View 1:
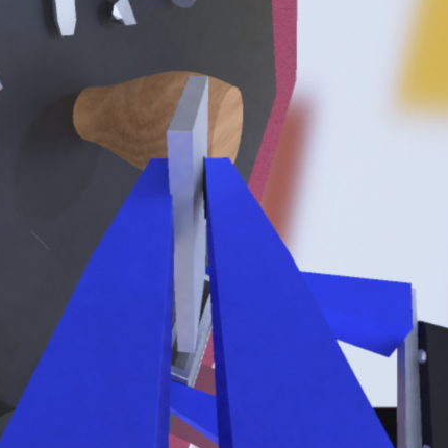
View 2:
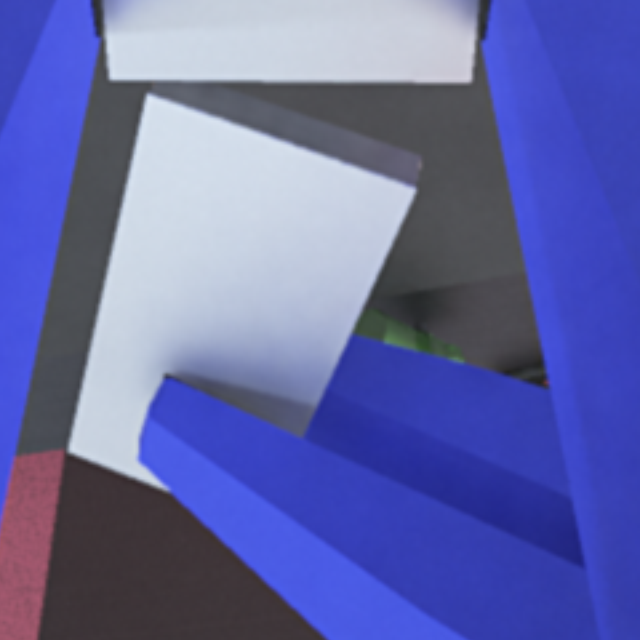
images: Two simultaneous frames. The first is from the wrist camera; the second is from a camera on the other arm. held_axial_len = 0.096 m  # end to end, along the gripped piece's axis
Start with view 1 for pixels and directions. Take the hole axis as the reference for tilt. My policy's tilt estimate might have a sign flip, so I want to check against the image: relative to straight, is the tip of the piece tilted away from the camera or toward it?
The tip is tilted toward the camera.
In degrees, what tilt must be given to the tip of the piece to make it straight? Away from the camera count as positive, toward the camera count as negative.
+15°
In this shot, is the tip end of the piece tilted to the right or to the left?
It's tilted to the right.
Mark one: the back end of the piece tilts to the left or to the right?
left
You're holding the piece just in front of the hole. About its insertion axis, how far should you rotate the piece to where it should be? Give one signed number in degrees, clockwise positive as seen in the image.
+12°
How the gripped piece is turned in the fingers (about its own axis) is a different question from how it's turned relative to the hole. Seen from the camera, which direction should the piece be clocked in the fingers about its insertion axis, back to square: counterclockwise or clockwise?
counterclockwise
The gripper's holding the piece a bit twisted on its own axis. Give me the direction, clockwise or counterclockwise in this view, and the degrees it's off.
Clockwise, 8°
